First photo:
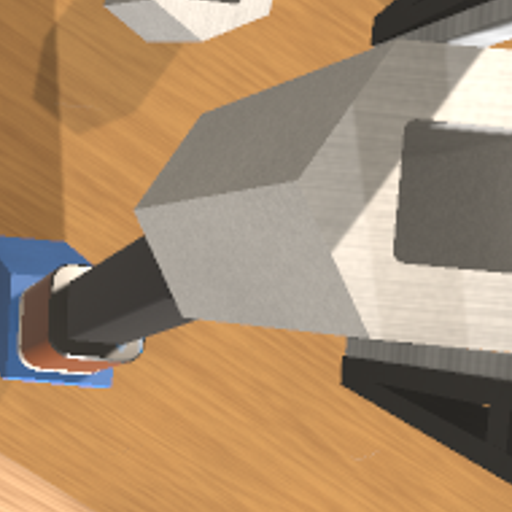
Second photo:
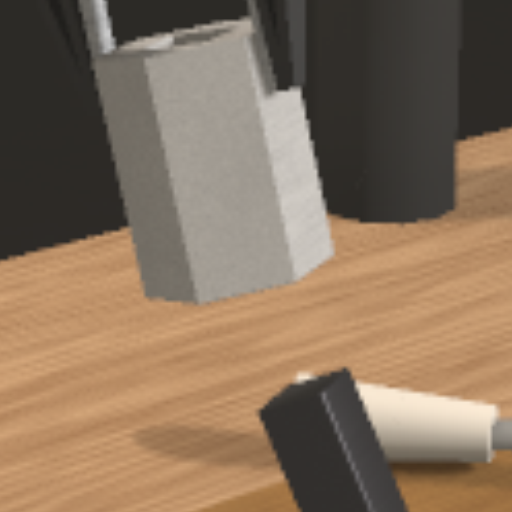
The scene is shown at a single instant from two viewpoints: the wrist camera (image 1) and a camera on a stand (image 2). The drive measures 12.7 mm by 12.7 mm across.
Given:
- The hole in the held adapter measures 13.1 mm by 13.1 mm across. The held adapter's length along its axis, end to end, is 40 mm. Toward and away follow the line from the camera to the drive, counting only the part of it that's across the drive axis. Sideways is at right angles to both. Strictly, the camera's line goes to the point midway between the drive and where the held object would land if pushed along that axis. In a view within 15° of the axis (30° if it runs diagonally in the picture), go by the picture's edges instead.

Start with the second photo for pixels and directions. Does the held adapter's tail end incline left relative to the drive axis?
no
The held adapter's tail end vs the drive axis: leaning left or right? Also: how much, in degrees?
right, 10°
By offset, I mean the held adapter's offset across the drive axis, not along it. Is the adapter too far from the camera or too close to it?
Too close to the camera, by 2.7 mm.
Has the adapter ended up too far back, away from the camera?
No
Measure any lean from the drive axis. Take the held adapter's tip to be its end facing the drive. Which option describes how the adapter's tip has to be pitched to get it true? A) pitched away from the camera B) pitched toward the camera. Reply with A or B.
B
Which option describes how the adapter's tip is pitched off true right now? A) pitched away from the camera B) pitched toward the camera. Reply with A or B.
A
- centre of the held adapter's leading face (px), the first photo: (249, 221)
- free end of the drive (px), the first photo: (204, 262)
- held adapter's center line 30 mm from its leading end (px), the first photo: (399, 204)
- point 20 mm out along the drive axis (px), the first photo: (269, 231)
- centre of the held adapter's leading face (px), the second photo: (240, 276)
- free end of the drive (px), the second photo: (303, 389)
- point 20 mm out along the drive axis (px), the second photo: (256, 278)
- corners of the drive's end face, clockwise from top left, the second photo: (255, 413), (286, 386), (350, 366), (320, 393)
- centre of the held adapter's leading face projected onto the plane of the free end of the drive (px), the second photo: (291, 397)
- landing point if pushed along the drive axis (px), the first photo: (182, 255)
